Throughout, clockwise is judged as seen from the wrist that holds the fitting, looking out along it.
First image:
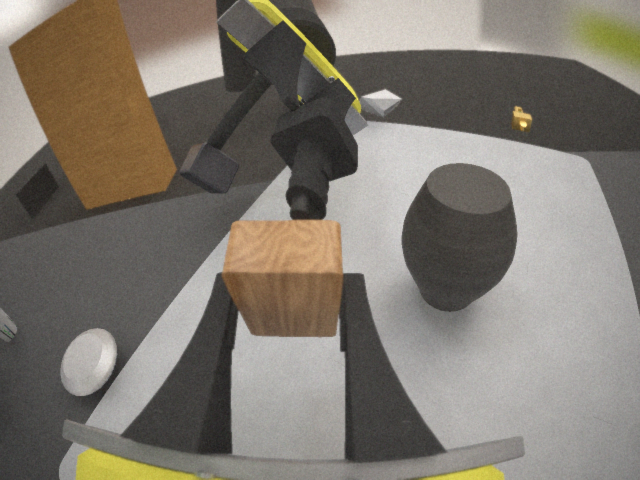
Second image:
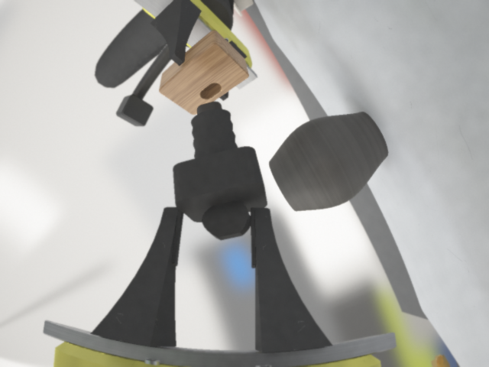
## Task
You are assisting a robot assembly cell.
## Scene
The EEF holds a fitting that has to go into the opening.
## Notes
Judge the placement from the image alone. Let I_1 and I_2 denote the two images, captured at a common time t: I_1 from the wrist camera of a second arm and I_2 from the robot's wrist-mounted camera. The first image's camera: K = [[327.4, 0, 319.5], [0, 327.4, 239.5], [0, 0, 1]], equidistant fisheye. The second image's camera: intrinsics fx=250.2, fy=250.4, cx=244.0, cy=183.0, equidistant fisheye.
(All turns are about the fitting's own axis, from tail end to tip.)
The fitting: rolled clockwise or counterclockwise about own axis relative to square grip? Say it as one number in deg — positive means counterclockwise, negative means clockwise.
9
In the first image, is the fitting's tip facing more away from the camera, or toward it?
toward
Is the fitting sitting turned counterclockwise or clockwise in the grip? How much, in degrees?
counterclockwise, 9°
